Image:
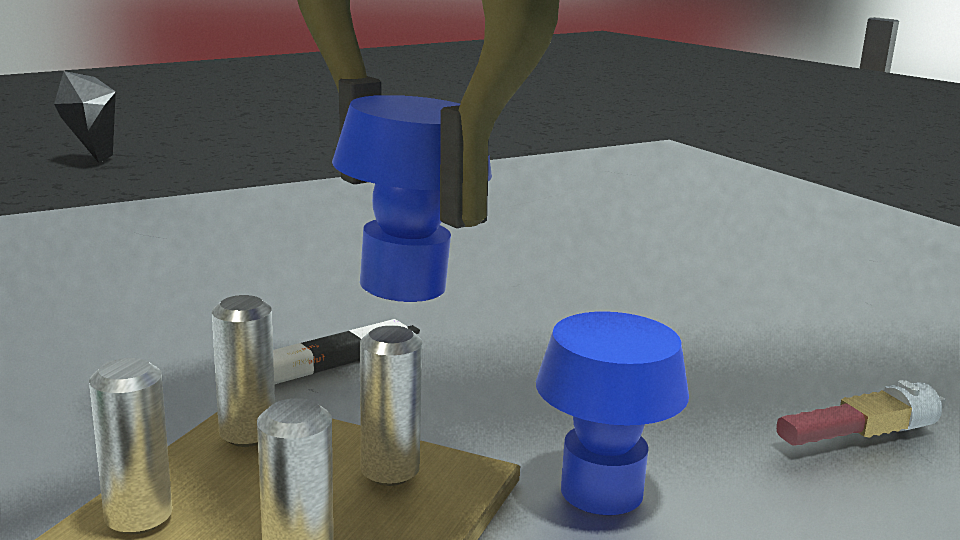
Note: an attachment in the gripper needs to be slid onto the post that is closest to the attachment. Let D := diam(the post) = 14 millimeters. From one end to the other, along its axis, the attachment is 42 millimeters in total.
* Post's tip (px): [391, 334]
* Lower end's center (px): [402, 285]
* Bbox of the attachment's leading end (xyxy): [360, 270, 445, 302]
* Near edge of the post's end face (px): [391, 343]
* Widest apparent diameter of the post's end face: 44 px
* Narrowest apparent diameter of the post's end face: 18 px
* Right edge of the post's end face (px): [413, 334]
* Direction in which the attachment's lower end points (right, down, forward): [-0.10, 0.93, 0.34]
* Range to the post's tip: 22.3 cm
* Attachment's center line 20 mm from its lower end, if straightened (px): [403, 203]
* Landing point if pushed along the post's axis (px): [402, 316]
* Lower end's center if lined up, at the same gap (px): [391, 302]
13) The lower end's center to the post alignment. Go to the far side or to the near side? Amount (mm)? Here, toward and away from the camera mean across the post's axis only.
10.5 mm to the near side
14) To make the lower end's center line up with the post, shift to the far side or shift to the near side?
Near side
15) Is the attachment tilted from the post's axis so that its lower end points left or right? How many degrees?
4° left
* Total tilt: 4°
